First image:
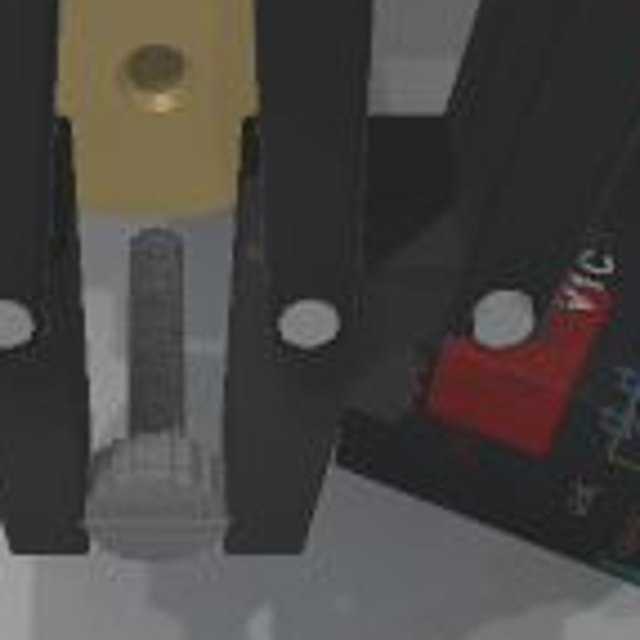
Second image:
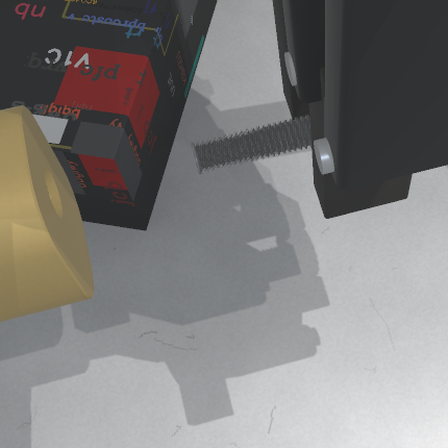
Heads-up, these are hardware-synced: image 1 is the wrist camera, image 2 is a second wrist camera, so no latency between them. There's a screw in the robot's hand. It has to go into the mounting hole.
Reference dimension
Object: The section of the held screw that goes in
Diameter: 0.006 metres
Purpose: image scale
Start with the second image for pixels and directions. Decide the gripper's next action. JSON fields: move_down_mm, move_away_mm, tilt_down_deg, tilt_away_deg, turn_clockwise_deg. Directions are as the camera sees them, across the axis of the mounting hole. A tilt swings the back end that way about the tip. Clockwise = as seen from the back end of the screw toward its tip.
{"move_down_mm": -0.1, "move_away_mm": -0.1, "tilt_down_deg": 0, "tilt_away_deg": 0, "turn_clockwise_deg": 0}
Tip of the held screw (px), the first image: (156, 245)
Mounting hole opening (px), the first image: (156, 78)
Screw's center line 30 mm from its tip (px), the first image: (156, 478)
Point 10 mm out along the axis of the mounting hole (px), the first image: (156, 143)
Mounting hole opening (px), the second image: (53, 192)
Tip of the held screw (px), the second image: (194, 158)
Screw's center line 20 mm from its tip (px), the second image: (304, 132)
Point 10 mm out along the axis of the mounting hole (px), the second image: (111, 178)
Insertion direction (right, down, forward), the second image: [-0.96, 0.26, -0.11]
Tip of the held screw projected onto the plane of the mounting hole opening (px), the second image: (53, 192)
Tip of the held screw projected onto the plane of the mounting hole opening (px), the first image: (156, 79)
